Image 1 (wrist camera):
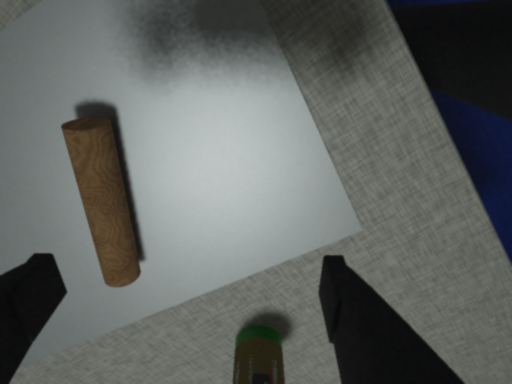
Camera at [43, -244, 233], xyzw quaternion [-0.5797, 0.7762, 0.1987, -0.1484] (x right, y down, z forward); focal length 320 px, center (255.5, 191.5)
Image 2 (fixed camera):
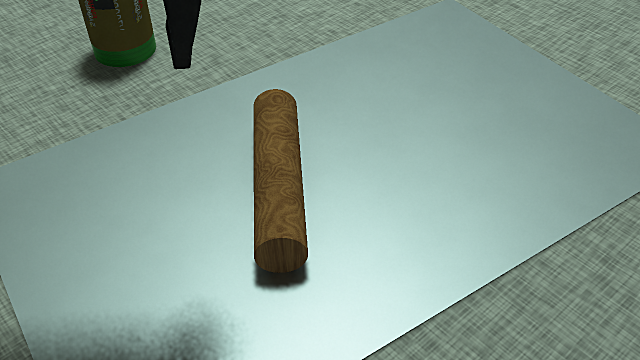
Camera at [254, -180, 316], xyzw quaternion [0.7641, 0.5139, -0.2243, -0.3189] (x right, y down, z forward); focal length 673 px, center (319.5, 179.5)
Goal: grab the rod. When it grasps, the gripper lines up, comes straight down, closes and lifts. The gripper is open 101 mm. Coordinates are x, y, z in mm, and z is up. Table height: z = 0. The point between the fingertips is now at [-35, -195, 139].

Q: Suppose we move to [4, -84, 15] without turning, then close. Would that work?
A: Yes.

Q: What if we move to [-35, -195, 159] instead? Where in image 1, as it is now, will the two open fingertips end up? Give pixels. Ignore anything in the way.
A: [28, 316] and [331, 318]

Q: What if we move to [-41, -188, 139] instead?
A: [54, 287] and [306, 289]

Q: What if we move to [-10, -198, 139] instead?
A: [29, 221] and [314, 223]

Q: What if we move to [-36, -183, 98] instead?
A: [86, 223] and [283, 224]

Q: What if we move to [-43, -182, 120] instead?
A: [69, 263] and [289, 265]

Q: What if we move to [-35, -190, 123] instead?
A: [72, 250] and [304, 251]

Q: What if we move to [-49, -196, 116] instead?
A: [106, 260] and [320, 261]

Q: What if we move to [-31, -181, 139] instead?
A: [25, 274] and [283, 276]
